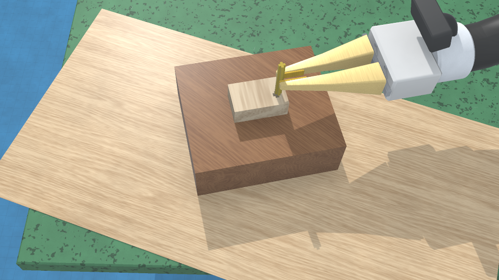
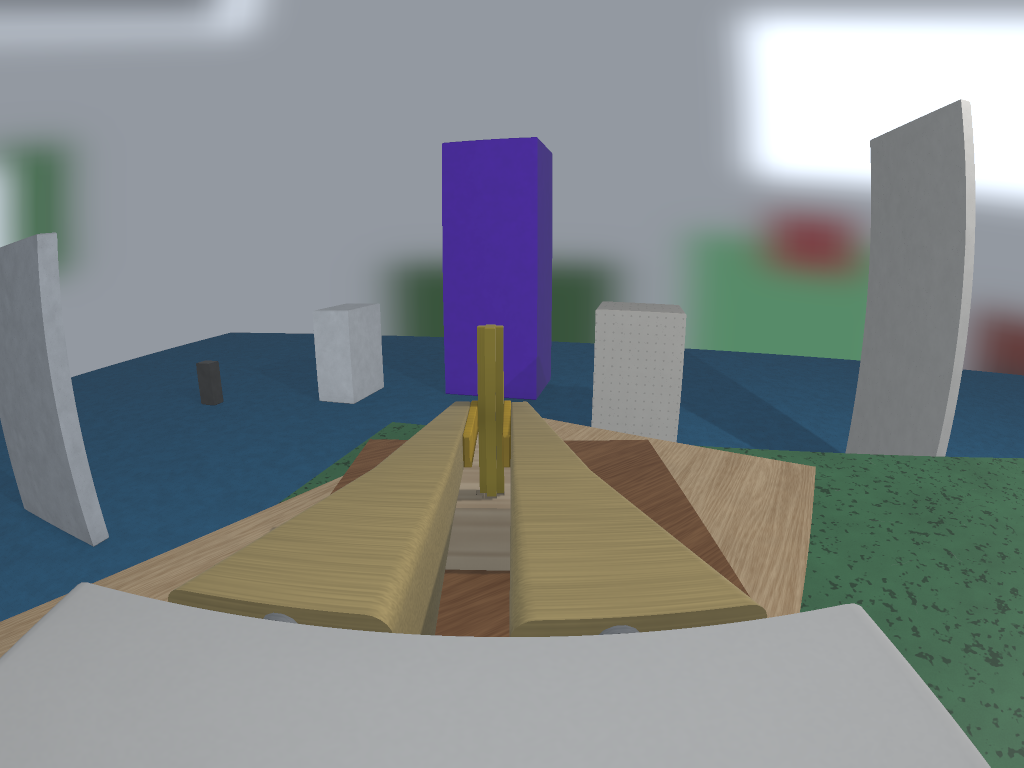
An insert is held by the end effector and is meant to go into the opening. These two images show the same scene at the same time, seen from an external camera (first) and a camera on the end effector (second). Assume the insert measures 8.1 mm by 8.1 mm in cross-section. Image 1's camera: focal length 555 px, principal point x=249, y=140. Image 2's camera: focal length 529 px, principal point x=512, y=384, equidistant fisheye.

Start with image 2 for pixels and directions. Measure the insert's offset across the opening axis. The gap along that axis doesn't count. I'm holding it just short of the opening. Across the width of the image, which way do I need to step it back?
To the left.
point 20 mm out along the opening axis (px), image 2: x=489, y=436
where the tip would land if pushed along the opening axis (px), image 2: x=492, y=494
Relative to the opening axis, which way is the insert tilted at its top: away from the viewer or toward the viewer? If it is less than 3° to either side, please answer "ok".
ok
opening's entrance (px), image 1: x=276, y=94
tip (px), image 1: x=278, y=92
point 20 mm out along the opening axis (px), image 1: x=278, y=84
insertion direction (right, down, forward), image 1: [-0.04, 0.50, 0.86]
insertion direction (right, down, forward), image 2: [0.00, 0.97, 0.25]
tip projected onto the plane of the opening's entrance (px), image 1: x=277, y=93
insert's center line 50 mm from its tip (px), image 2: x=490, y=343
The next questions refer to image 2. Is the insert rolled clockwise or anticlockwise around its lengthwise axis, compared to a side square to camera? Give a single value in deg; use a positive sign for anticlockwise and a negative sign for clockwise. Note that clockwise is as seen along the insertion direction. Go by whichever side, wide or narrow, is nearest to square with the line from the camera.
-2
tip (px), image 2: x=492, y=491
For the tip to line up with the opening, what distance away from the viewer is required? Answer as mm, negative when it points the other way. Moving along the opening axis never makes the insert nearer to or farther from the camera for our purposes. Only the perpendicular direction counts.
+1.8
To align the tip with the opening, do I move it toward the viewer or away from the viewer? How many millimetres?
away, 1.8 mm
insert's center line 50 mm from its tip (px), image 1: x=281, y=67
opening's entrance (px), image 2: x=489, y=492
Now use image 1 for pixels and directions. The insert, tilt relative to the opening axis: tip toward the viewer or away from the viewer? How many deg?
0°
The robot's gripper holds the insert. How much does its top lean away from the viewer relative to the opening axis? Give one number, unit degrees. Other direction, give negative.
0
